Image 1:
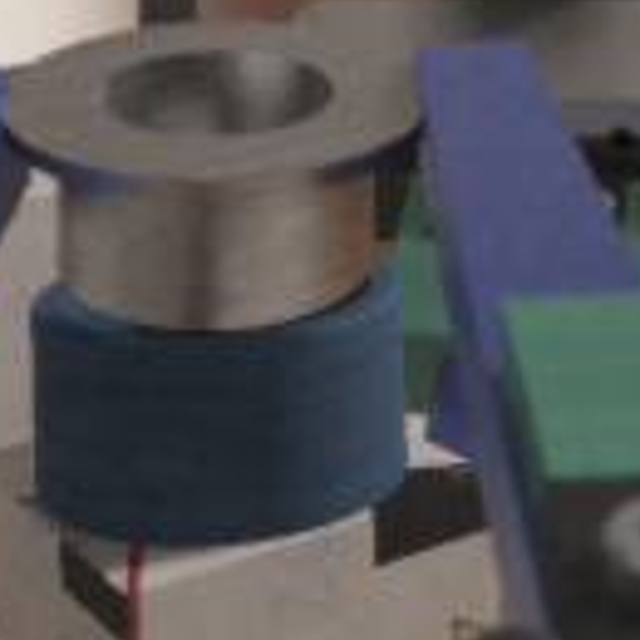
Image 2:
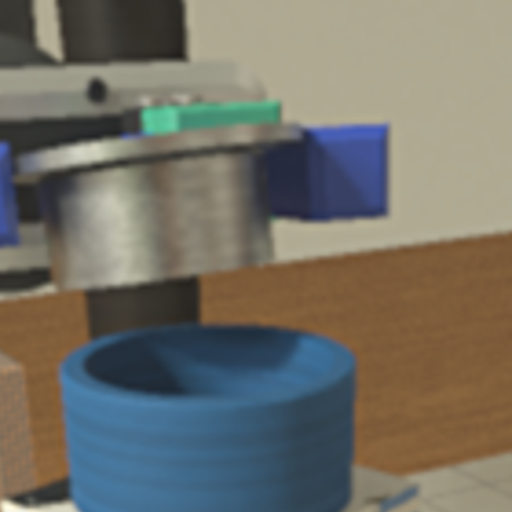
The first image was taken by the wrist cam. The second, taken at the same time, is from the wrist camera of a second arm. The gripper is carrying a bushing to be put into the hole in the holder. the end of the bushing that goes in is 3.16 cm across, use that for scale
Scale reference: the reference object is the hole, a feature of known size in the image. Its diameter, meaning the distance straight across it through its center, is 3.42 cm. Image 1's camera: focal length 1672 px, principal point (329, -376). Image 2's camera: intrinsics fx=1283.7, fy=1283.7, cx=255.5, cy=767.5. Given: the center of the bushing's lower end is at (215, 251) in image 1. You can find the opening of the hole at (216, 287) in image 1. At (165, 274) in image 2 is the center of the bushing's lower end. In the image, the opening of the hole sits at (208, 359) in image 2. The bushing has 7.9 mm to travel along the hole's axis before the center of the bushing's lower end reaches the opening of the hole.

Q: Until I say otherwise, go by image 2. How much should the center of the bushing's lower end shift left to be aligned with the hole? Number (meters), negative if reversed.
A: -0.0055

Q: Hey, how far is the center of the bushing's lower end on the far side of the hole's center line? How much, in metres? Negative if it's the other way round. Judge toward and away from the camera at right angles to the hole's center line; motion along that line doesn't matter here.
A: 0.0153

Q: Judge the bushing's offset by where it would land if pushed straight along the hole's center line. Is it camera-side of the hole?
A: No.

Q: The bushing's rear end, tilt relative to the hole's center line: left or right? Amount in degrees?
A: Left, 6°

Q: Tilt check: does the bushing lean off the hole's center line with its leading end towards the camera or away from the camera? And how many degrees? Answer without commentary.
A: Towards, 10°

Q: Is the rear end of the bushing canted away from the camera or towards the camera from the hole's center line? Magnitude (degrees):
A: Away, 10°
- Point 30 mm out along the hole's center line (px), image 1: (204, 8)
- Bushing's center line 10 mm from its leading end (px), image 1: (215, 154)
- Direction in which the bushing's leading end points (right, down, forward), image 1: [-0.01, 1.00, 0.08]
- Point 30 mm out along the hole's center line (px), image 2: (201, 112)
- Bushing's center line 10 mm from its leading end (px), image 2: (154, 198)
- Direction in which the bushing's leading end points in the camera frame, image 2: [0.12, 0.91, 0.39]
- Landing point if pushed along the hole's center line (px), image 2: (168, 331)
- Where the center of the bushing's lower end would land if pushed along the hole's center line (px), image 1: (219, 332)

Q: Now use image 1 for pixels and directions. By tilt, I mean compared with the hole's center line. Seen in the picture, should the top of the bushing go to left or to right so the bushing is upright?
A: left
